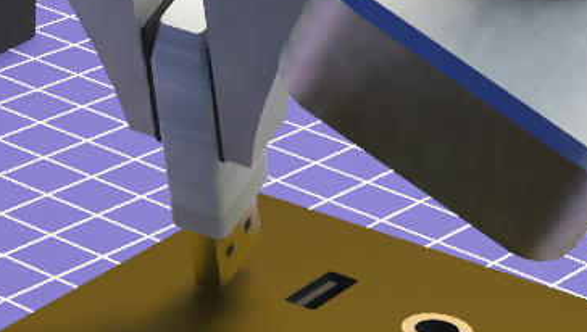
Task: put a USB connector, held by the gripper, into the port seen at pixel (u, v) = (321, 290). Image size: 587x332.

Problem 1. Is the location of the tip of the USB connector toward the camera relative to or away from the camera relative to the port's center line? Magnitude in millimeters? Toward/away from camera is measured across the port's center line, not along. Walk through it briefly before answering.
Bottom at (227, 260), port at (321, 290)
Gap along the axis ≈ 2.5 mm
Pushed straight in, it lands at (226, 276)
Its miss has a component of 6.0 px away from the camera
Scale that way ≈ 3.07 px/mm
Offset = 6.0 / 3.07 = 2.0 mm
Final answer: away, 2.0 mm
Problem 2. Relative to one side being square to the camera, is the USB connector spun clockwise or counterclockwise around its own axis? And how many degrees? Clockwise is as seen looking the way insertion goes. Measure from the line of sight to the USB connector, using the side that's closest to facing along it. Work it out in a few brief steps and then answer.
Across its bottom, its midline runs from (213, 255) to (241, 264)
Square to the camera, that would run from (211, 261) to (243, 258)
So it's rolled about 33° clockwise
Final answer: clockwise, 33°
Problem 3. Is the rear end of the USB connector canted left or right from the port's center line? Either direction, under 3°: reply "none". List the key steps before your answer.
Bottom at (227, 260)
30 mm back along its center line: (210, 106)
If it were straight, that would be at (242, 60)
The difference has a component of 26.7 px left
At about 7.47 px/mm, that's 26.7 / 7.47 = 3.6 mm
Its rear end leans asin(3.6 / 30) = 7° that way, so its bottom points right
Final answer: left
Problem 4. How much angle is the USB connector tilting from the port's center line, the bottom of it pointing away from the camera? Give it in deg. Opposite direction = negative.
+23
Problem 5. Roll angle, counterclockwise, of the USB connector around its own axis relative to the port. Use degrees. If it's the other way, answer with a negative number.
+5
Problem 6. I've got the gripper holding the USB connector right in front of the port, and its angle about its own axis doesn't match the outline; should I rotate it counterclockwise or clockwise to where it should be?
Rotate it 5° clockwise.
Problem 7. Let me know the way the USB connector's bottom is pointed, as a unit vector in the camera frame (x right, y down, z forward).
[0.10, 0.64, 0.76]
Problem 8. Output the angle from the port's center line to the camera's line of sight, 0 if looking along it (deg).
64°
